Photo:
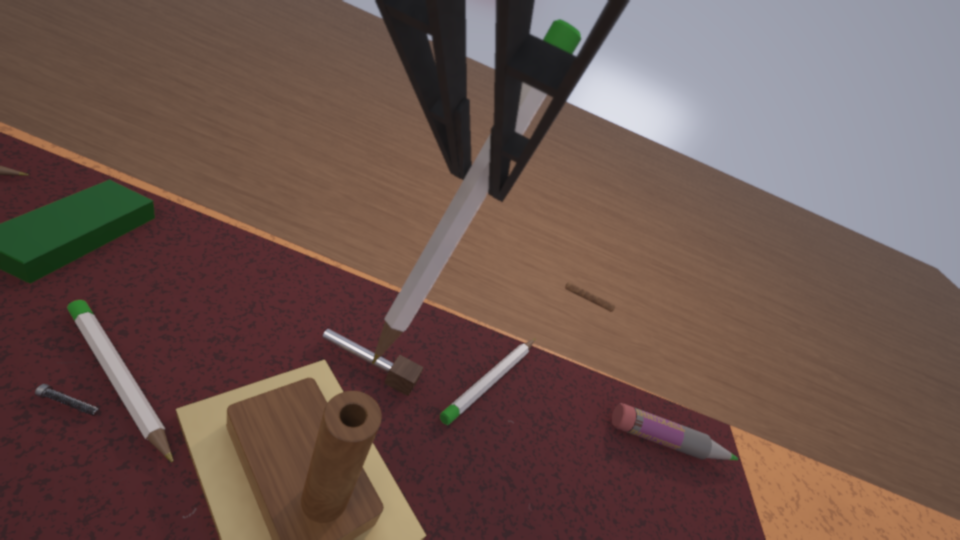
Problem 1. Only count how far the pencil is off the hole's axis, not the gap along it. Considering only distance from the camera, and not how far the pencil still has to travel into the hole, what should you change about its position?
Move it closer to the camera

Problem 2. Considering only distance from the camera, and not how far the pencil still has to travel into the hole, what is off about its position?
It is too far from the camera

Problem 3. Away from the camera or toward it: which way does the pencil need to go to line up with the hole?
toward

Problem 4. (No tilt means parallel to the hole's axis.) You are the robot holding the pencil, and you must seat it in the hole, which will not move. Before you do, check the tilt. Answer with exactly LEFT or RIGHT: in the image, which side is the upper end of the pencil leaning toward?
RIGHT

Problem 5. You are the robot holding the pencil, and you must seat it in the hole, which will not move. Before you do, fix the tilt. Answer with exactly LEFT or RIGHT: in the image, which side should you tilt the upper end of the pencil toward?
LEFT

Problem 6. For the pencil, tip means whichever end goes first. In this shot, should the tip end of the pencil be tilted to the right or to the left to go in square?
It should be tilted to the right.

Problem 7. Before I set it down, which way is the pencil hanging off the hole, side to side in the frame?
Right

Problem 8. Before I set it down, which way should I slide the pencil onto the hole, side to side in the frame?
Left

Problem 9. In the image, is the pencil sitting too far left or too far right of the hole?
Right

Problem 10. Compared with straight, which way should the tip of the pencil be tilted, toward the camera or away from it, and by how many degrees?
Away from the camera, 15°

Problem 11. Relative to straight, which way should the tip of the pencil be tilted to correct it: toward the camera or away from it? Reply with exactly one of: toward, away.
away

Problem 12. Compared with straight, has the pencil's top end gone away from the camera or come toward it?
Away
